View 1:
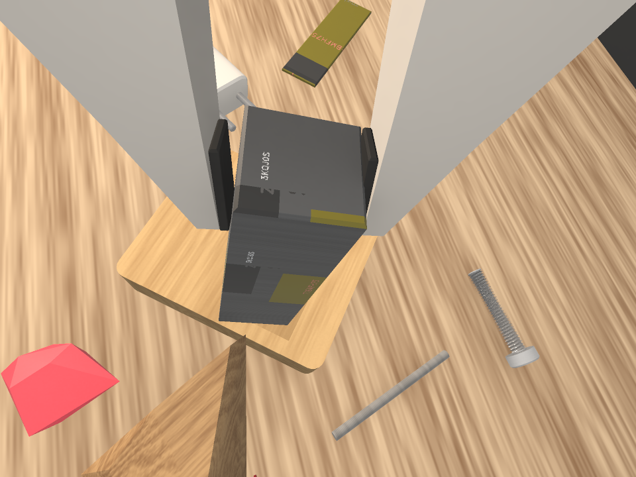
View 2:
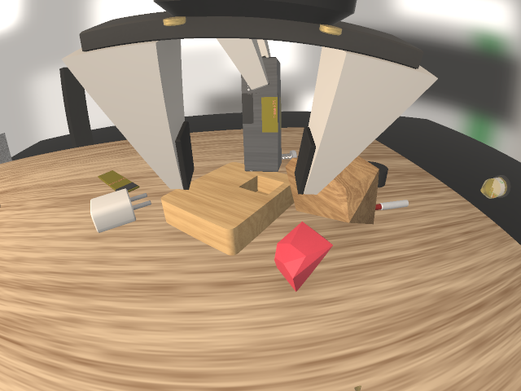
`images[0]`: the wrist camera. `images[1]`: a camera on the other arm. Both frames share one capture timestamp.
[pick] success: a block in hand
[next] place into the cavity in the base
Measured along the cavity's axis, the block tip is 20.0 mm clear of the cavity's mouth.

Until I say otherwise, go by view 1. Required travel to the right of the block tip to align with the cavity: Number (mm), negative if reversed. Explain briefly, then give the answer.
Tip at (255, 290), cavity at (273, 296)
Gap along the axis ≈ 20.0 mm
Pushed straight in, it lands at (255, 303)
Its miss has a component of 17.5 px to the left
Scale that way ≈ 2.2 px/mm
Offset = 17.5 / 2.2 = 8.0 mm
Answer: +8.0
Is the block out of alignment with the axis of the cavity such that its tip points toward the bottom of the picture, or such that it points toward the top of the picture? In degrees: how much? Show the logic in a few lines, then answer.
Tip at (255, 290)
50 mm back along its center line: (275, 239)
If it were straight, that would be at (255, 243)
The difference has a component of 4.9 px toward the top of the picture
At about 3.14 px/mm, that's 4.9 / 3.14 = 1.6 mm
Its upper end leans asin(1.6 / 50) = 2° that way, so its tip points toward the bottom of the picture
Answer: 2° down
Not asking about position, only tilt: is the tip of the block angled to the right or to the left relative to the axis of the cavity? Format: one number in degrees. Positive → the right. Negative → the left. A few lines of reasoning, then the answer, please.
Tip at (255, 290)
50 mm back along its center line: (275, 239)
If it were straight, that would be at (255, 243)
The difference has a component of 19.9 px to the right
At about 3.44 px/mm, that's 19.9 / 3.44 = 5.8 mm
Its upper end leans asin(5.8 / 50) = 7° that way, so its tip points to the left
Answer: -7
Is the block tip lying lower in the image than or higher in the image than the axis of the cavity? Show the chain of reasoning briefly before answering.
Tip at (255, 290), cavity at (273, 296)
Gap along the axis ≈ 20.0 mm
Pushed straight in, it lands at (255, 303)
Its miss has a component of 7.2 px toward the bottom of the picture
Scale that way ≈ 2.14 px/mm
Offset = 7.2 / 2.14 = 3.4 mm
Answer: Lower
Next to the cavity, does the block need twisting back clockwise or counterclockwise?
clockwise
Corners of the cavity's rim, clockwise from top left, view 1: (260, 255), (316, 282), (288, 340), (228, 311)
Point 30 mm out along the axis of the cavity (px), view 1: (276, 276)
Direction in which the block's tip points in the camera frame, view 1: [-0.25, 0.42, 0.87]
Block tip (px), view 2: (264, 167)
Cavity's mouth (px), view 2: (261, 184)
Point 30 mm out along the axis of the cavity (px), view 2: (261, 153)
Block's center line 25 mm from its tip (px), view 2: (263, 137)
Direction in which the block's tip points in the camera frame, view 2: [0.02, 0.93, 0.37]
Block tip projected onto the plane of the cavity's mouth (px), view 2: (264, 188)
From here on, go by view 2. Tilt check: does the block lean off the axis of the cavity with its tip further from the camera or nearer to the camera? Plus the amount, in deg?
7° nearer
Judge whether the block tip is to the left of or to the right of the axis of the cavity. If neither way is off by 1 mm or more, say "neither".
Right
